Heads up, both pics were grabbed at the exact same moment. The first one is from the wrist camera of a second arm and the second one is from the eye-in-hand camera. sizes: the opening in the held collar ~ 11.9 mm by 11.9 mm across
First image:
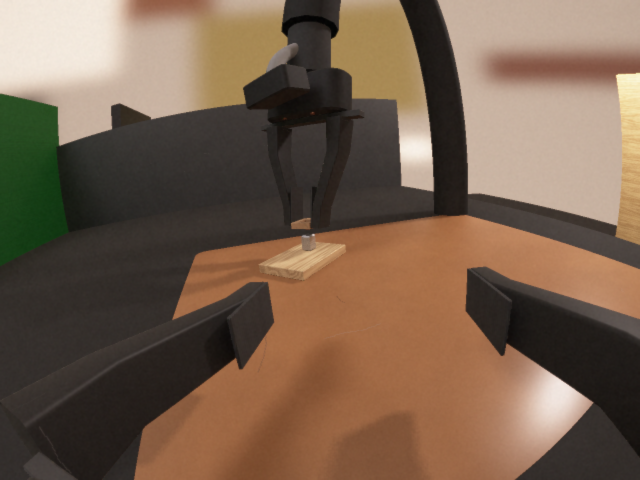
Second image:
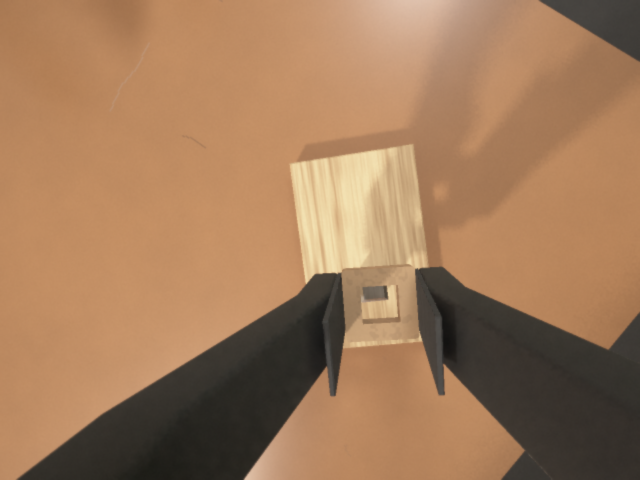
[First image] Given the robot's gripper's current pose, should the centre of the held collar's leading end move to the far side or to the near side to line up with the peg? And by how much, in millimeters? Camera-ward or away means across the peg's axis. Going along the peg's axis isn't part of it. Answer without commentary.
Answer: near side, 2.9 mm
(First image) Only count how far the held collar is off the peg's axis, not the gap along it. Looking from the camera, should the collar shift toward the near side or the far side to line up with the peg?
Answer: Near side
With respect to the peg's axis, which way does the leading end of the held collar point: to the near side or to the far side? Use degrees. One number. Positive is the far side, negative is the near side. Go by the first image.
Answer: -2
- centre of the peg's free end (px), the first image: (307, 234)
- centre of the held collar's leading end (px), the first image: (307, 226)
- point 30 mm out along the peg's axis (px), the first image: (305, 204)
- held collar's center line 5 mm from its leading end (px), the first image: (306, 221)
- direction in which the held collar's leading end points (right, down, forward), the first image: [0.13, 0.96, 0.26]
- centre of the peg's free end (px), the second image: (373, 288)
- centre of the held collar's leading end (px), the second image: (378, 300)
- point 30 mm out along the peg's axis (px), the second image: (374, 311)
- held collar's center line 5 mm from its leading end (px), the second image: (380, 304)
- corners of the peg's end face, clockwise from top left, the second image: (361, 279), (382, 276), (384, 297), (364, 299)
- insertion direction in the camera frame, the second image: [0.12, -0.05, 0.99]
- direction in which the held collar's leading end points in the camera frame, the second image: [0.06, -0.04, 1.00]
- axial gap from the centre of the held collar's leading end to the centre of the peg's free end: 7.8 mm
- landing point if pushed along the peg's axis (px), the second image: (377, 295)
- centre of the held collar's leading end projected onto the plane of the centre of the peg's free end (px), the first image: (308, 234)
